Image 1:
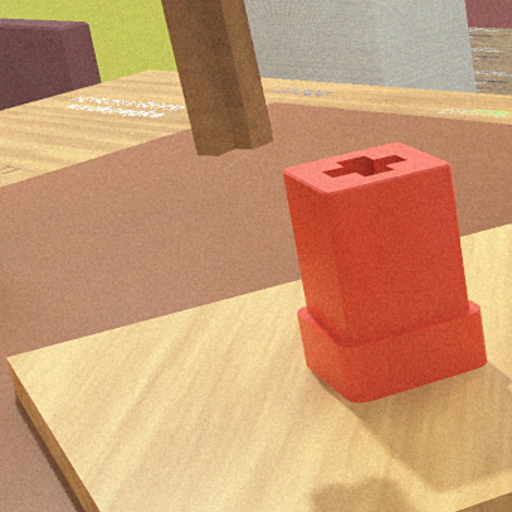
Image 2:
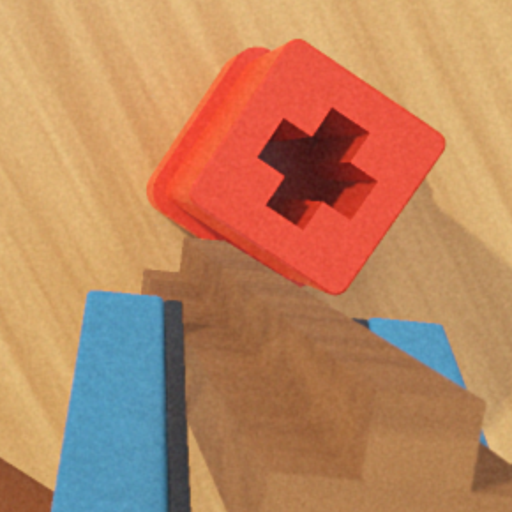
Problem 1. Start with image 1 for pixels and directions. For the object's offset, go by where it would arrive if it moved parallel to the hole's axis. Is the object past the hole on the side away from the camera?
No

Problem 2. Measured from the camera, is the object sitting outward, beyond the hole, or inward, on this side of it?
Inward

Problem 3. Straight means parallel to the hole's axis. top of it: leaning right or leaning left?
left

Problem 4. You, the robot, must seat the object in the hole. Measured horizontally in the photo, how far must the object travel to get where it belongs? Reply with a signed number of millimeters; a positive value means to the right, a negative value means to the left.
+22.1 mm

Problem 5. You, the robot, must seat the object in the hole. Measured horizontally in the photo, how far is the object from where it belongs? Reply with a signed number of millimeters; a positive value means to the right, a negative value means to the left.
-22.1 mm

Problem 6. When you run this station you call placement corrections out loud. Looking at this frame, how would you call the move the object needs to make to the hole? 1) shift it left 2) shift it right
2
